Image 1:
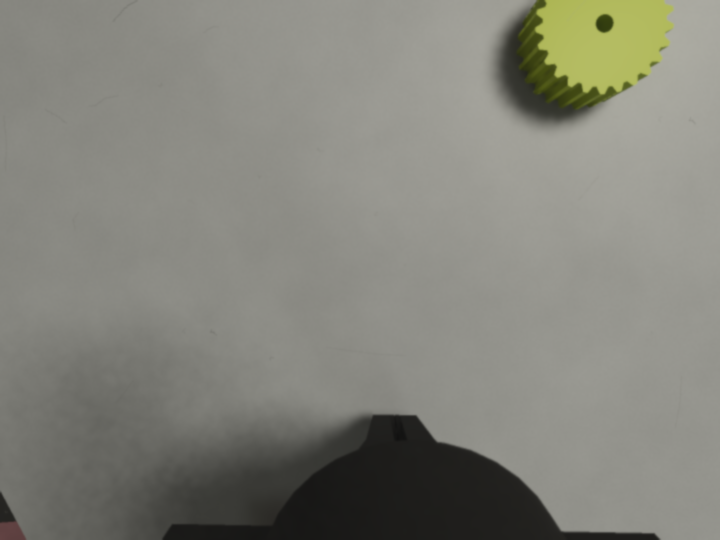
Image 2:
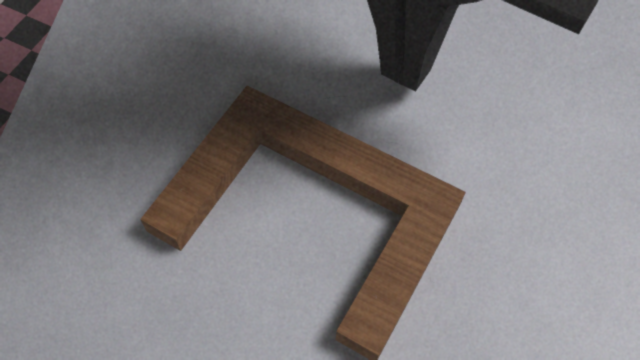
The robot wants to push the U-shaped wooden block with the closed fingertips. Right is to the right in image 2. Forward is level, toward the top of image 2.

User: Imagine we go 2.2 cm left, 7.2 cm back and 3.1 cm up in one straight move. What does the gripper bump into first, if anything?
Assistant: Nothing
